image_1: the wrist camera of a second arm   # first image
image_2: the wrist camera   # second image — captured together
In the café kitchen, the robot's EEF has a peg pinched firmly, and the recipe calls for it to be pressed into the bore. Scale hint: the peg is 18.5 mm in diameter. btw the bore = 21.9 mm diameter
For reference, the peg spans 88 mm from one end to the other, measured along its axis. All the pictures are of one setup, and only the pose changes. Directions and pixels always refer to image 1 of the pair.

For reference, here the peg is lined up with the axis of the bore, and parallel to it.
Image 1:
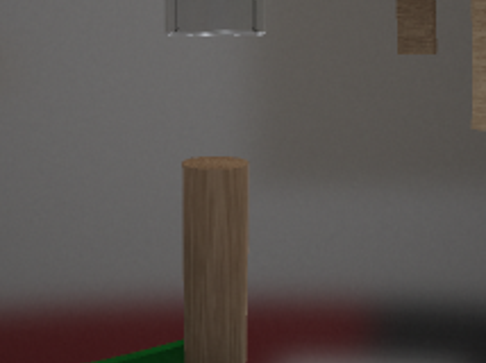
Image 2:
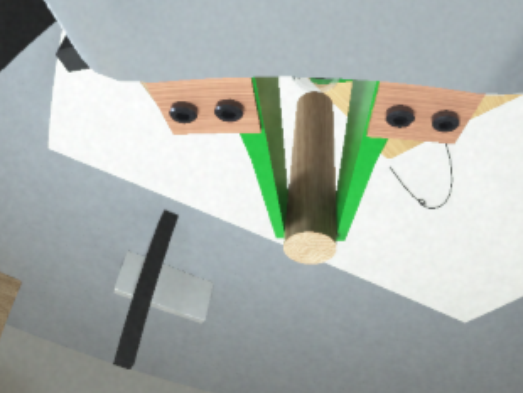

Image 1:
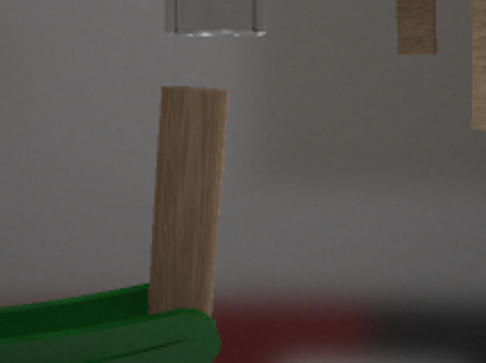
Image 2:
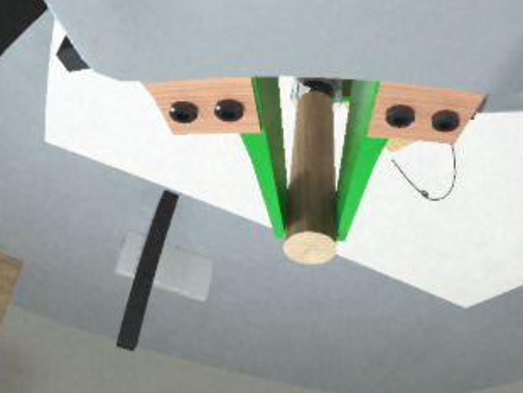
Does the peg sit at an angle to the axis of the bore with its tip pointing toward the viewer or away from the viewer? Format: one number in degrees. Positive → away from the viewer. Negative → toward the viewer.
0.6
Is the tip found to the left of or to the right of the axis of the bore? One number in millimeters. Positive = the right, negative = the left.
-5.6
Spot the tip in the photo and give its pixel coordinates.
[195, 88]
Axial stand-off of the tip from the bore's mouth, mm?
15.0 mm
